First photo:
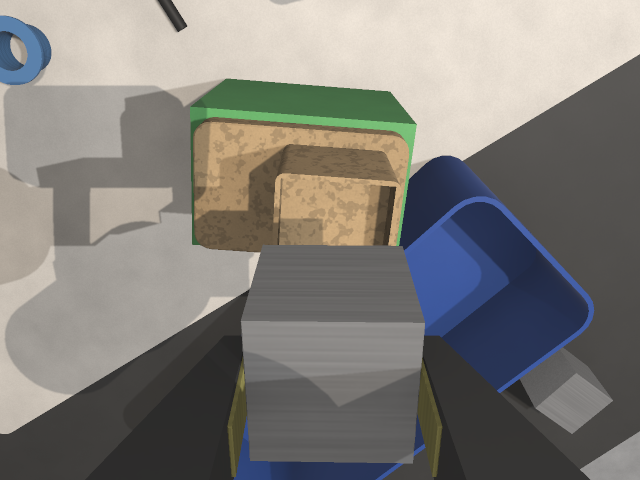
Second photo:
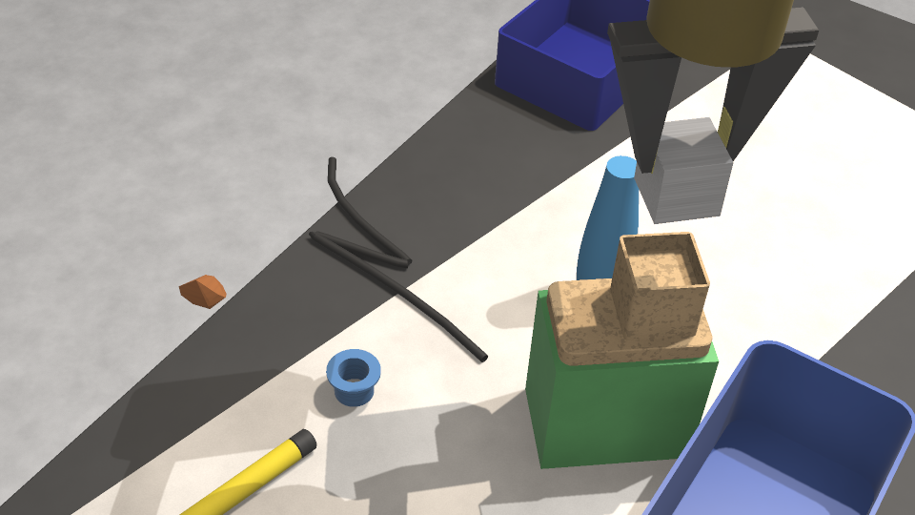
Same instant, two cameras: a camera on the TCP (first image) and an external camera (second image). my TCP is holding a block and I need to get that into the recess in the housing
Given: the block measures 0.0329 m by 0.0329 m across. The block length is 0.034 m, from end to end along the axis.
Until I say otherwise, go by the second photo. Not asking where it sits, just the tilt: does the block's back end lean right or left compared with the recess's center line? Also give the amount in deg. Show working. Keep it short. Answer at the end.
Leading end at (676,197)
30 mm back along its center line: (686,150)
If it were straight, that would be at (687,149)
The difference has a component of 1.2 px left
At about 2.18 px/mm, that's 1.2 / 2.18 = 0.6 mm
Its back end leans asin(0.6 / 30) = 1° that way, so its leading end points right
=> Left, 1 degree
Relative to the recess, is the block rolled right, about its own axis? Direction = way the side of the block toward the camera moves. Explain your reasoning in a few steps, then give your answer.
Across its leading end, its midline runs from (643,201) to (708,193)
Matched to the recess, that would run from (643,199) to (709,194)
So it's rolled about 4° right
=> Yes
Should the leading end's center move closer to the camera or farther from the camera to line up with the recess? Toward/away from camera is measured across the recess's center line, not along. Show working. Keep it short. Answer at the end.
The second photo: leading end at (676,197), recess at (664,260)
The first photo: leading end at (331,305), recess at (333,235)
Let g be the gap along the axis, d the offset away from the second photo's camera, and s the offset to the right in the second photo
s ≈ -1.3 mm
In the second photo it looks 31.1 mm out along the axis: 0.71 g + 0.7 d = 31.1
In the first photo it looks 17.3 mm out along the axis: 0.39 g - 0.79 d + 0.47 s = 17.3
Solving: g = 44.5 mm, d = -0.7 mm
=> Farther
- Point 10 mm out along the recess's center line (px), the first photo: (334,248)
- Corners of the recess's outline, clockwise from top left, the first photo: (280,178), (396,186), (382,288), (275,281)
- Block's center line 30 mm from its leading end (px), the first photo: (331,382)
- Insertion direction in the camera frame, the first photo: [0.00, -0.39, 0.92]
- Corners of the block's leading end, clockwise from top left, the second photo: (633,178), (697,170), (720,216), (654,224)
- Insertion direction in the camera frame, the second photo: [-0.04, 0.69, 0.72]
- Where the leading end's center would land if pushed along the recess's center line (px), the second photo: (661,260)
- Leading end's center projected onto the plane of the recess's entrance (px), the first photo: (329,236)
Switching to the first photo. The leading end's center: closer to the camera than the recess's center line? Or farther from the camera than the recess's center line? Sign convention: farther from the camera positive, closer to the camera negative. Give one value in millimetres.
0.0
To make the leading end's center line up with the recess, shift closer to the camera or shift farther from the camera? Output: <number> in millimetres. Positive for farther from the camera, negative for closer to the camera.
0.0
